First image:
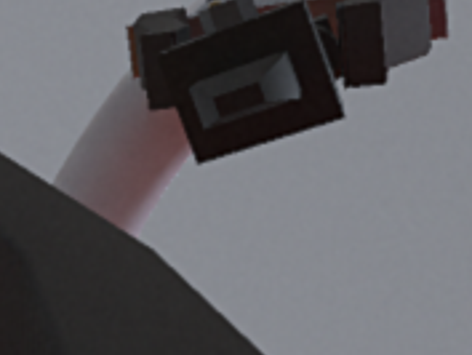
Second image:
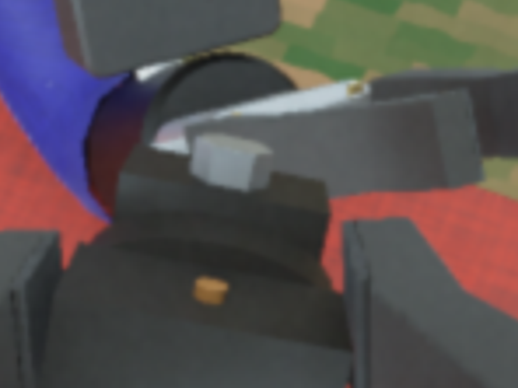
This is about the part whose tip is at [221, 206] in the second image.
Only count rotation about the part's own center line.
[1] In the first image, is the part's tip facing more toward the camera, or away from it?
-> toward

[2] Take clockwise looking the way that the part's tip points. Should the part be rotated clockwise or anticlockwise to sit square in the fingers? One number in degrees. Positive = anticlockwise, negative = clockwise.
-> 13

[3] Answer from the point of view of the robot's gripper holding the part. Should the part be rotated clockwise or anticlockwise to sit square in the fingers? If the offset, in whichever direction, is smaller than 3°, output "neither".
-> anticlockwise
